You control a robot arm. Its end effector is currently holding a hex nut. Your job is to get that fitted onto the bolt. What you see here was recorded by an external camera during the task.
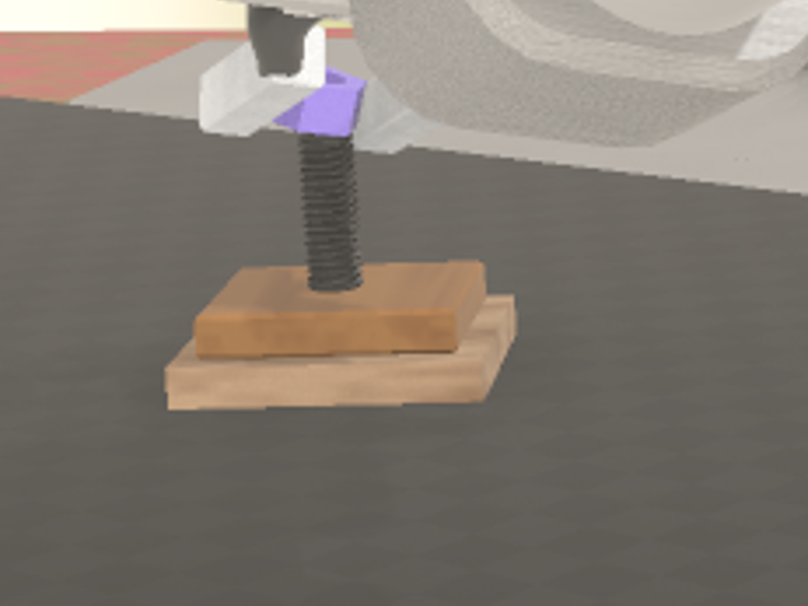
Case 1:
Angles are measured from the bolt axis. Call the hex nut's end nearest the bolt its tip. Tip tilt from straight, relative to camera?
3.2° away from the camera.
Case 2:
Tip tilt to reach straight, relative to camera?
3.2° toward the camera.
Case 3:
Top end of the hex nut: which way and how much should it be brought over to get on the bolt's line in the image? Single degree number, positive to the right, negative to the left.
-15.3°
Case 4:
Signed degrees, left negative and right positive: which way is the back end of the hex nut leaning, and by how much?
+15.3°
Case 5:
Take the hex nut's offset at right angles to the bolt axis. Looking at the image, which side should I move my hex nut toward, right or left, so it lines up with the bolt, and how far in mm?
Right, 3 mm
